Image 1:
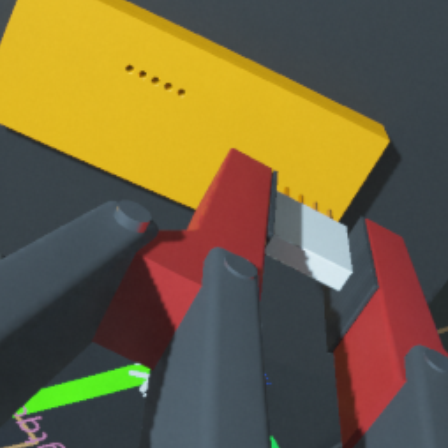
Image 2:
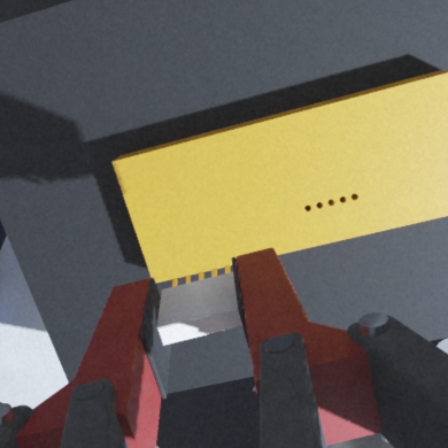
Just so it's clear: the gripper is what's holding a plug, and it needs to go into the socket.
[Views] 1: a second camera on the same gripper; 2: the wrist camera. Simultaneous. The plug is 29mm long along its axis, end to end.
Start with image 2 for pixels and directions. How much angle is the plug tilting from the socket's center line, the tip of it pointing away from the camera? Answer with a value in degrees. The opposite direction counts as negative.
-1
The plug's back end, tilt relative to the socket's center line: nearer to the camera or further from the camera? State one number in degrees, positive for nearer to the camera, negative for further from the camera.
-1
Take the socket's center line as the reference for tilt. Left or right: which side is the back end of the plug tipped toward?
Right
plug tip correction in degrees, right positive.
7
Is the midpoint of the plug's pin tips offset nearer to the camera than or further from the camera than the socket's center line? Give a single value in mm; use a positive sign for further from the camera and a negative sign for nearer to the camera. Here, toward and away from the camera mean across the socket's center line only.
12.6
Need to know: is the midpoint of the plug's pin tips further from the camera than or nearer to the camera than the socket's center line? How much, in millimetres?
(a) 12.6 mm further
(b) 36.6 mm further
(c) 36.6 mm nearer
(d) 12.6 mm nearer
a
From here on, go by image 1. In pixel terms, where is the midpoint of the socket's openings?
(155,81)
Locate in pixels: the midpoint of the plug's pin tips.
(301,197)
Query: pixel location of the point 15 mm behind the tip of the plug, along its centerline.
(301,227)
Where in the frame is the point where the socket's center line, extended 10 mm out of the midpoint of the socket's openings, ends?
(151,96)
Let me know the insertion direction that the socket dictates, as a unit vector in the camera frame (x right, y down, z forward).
[-0.14, -0.47, 0.87]
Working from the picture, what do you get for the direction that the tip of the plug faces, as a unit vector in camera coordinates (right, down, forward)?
[-0.06, -0.38, 0.92]
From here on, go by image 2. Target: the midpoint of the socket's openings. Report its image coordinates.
(330,202)
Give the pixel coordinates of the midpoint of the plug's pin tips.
(201,274)
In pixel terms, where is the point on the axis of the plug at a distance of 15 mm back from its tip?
(201,299)
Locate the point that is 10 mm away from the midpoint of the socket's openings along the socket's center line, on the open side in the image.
(333,211)
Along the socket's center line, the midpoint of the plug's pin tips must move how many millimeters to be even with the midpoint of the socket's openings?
31.3 mm
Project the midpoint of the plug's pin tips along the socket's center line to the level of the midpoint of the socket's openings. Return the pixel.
(213,236)
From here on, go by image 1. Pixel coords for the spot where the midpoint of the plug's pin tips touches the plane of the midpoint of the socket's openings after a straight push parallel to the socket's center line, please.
(291,137)
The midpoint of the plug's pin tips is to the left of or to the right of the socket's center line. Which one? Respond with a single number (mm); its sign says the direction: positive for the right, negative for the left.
34.2
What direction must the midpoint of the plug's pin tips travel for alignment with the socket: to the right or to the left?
left
